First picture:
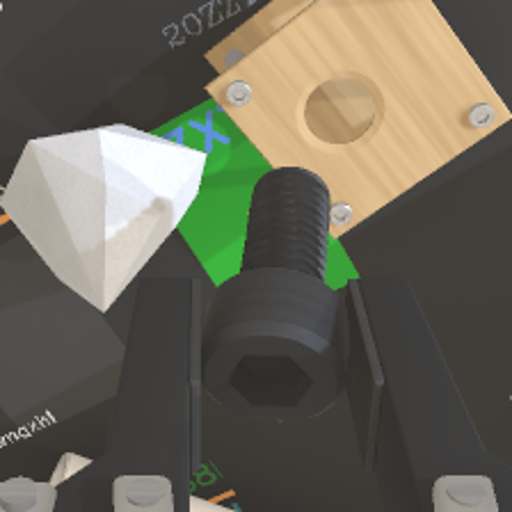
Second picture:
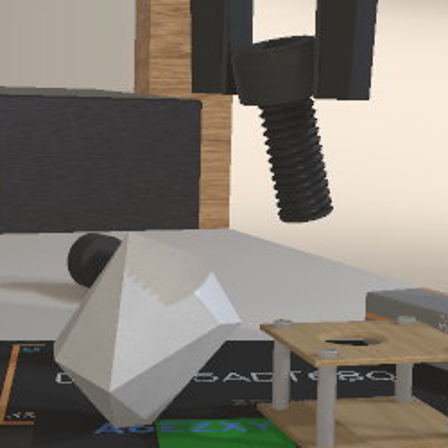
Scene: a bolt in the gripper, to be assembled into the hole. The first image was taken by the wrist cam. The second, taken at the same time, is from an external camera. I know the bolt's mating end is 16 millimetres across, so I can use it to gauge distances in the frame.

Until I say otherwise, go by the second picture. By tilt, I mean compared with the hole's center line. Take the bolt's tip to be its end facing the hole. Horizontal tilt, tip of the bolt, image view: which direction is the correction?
Left

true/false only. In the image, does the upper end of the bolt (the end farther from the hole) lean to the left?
true

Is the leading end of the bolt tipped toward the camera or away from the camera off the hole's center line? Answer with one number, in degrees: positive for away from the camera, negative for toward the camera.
10

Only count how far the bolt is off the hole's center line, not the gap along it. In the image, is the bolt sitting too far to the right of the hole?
No

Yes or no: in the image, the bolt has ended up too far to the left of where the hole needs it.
Yes
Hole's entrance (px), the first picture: (340, 112)
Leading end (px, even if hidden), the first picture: (291, 196)
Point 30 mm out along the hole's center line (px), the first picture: (358, 166)
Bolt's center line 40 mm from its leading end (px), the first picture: (274, 342)
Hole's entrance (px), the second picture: (352, 337)
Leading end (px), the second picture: (306, 215)
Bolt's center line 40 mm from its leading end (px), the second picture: (280, 75)
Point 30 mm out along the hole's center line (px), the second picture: (357, 233)
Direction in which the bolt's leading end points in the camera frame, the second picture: [0.17, 0.94, 0.29]
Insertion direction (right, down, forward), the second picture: [-0.04, 0.99, 0.13]
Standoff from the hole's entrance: 35 mm
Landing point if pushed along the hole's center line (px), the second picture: (302, 335)
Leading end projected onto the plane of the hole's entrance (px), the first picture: (279, 131)
